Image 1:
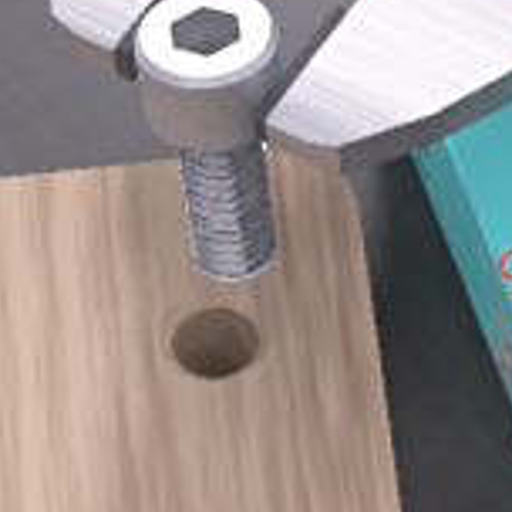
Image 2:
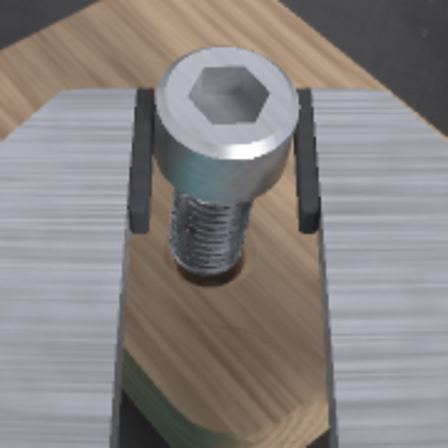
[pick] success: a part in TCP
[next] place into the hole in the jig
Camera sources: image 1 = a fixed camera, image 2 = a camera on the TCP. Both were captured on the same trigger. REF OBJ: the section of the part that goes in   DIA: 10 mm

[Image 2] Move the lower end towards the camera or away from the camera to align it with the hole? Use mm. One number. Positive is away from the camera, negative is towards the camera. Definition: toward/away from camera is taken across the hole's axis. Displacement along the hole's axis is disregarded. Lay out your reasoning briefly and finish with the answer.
Image 2: lower end at (205, 244), hole at (209, 251)
Image 1: lower end at (235, 254), hole at (214, 334)
Let g be the gap along the axis, d the offset away from image 2's camera, and s the offset to the right in image 2
s ≈ -0.5 mm
In image 2 it looks 1.0 mm out along the axis: 0.57 g + 0.82 d = 1.0
In image 1 it looks 8.6 mm out along the axis: 0.61 g - 0.63 d + 0.48 s = 8.6
Solving: g = 9.2 mm, d = -5.2 mm
Final answer: 5.2
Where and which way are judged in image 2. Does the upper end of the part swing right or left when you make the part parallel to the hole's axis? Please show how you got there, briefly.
Lower end at (205, 244)
30 mm back along its center line: (227, 105)
If it were straight, that would be at (202, 85)
The difference has a component of 24.6 px right
At about 9.19 px/mm, that's 24.6 / 9.19 = 2.7 mm
Its upper end leans asin(2.7 / 30) = 5° that way, so its lower end points left
Final answer: left
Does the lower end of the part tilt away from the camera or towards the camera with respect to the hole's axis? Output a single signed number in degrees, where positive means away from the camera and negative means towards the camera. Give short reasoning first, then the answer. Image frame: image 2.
Lower end at (205, 244)
30 mm back along its center line: (227, 105)
If it were straight, that would be at (202, 85)
The difference has a component of 18.8 px towards the camera
At about 6.64 px/mm, that's 18.8 / 6.64 = 2.8 mm
Its upper end leans asin(2.8 / 30) = 5° that way, so its lower end points away from the camera
Final answer: 5
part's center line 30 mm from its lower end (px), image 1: (207, 45)
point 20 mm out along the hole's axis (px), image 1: (200, 222)
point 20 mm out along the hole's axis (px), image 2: (207, 161)
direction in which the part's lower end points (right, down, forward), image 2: [-0.09, 0.60, 0.80]
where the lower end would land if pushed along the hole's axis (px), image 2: (206, 282)
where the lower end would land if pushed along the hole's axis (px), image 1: (241, 304)
